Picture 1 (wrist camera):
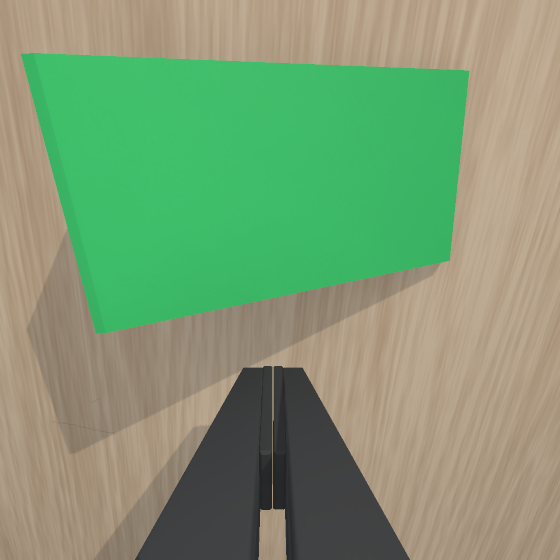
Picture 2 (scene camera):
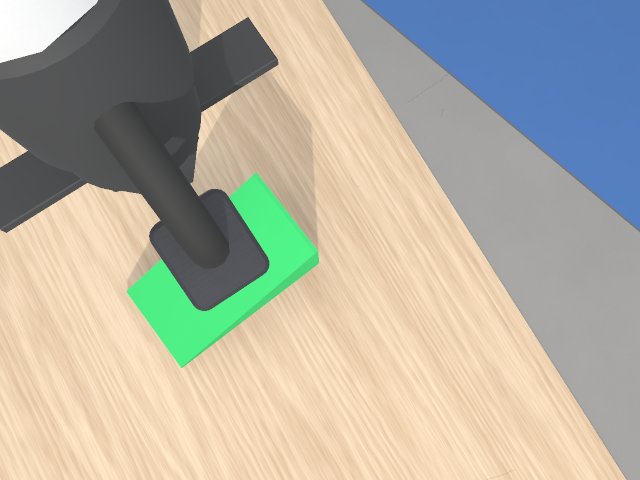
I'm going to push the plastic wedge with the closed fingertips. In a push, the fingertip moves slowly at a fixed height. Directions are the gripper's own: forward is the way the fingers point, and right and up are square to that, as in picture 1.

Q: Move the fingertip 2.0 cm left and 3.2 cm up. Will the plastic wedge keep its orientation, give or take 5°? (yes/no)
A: no

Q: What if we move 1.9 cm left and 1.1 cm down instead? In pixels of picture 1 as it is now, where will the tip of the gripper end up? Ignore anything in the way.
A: (204, 422)

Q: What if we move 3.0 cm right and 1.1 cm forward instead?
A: (370, 365)
